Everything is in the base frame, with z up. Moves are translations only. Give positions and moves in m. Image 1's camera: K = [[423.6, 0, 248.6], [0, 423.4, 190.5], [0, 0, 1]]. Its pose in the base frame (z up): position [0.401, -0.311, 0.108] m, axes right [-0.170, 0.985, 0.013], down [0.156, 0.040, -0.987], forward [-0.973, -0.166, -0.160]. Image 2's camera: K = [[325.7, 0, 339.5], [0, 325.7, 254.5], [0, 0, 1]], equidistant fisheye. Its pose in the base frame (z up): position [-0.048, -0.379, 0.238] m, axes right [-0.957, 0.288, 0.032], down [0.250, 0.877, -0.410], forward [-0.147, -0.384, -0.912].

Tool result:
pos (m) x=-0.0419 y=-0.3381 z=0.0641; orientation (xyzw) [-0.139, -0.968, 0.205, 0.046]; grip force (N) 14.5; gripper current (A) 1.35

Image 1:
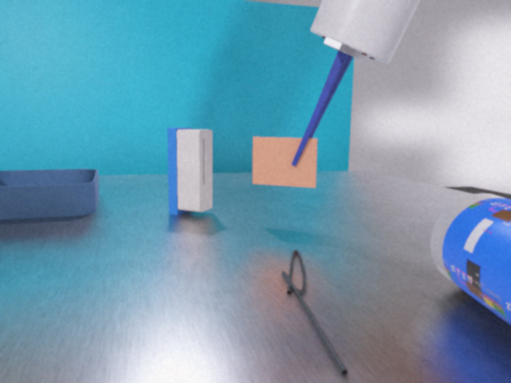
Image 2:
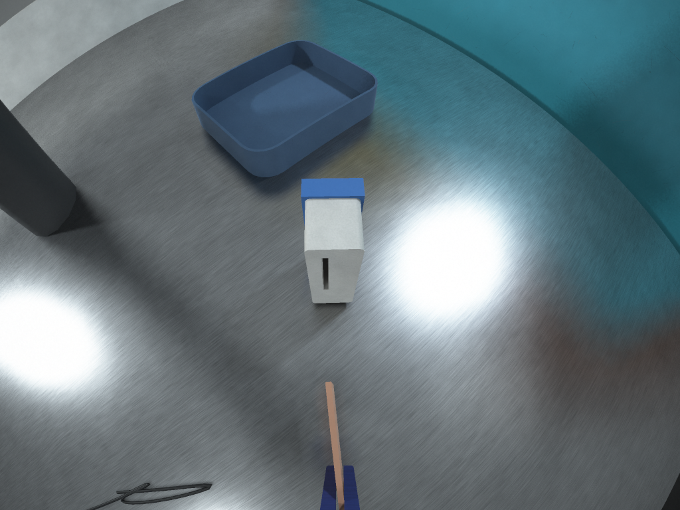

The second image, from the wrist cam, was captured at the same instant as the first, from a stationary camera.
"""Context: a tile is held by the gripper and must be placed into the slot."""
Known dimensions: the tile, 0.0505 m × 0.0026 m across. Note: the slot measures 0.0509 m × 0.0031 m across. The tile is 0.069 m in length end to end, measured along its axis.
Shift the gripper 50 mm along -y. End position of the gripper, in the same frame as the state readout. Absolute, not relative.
x=-0.0419 y=-0.3881 z=0.0641
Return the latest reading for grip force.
14.5 N
